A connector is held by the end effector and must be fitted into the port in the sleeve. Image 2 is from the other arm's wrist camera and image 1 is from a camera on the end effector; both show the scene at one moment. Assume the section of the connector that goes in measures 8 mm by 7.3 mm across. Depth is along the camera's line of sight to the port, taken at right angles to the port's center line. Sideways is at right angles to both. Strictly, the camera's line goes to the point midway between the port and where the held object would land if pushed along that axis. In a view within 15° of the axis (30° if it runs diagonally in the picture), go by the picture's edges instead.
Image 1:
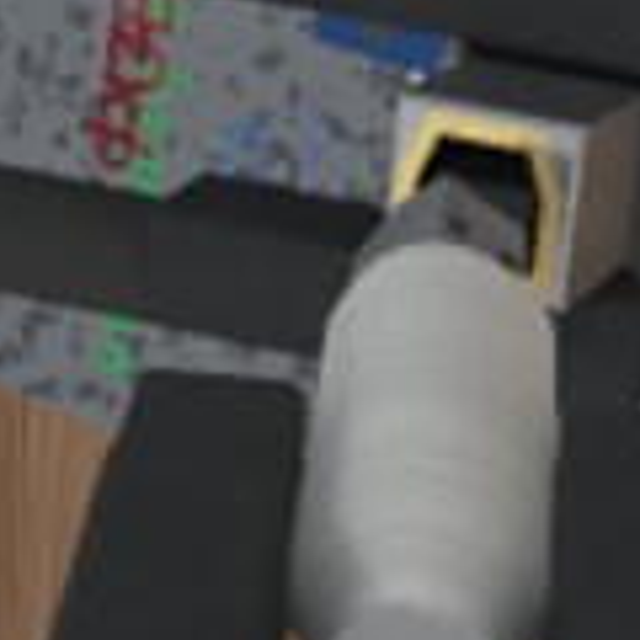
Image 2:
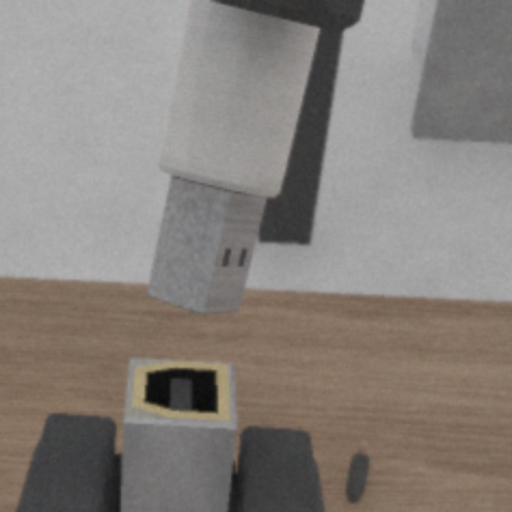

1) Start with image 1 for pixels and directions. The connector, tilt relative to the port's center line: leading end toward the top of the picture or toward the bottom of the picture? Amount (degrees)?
20 degrees up
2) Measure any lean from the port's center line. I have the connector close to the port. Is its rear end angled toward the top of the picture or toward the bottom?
Bottom
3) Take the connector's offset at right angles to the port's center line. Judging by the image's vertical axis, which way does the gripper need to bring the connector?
Up
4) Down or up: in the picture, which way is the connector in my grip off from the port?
down
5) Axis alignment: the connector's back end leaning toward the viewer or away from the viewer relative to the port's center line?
Toward
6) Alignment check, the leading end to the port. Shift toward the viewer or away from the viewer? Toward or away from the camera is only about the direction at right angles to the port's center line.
Away
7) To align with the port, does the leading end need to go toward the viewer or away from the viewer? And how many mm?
1.1 mm away
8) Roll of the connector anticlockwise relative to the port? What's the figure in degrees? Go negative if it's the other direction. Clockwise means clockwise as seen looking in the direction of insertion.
-32
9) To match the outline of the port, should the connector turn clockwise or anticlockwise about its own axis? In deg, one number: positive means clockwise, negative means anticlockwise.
-32
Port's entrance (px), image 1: (477, 202)
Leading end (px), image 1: (448, 247)
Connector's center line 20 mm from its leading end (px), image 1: (434, 412)
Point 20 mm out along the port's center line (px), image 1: (348, 279)
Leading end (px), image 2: (190, 304)
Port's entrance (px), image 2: (181, 389)
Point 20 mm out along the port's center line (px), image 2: (194, 210)
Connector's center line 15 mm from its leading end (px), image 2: (224, 152)
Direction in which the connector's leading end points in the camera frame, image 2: [-0.22, 0.92, 0.34]
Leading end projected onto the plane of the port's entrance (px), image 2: (184, 380)
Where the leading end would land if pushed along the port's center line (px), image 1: (502, 213)
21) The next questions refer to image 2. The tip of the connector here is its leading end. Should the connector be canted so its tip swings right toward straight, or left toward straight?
Right
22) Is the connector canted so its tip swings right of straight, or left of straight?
Left
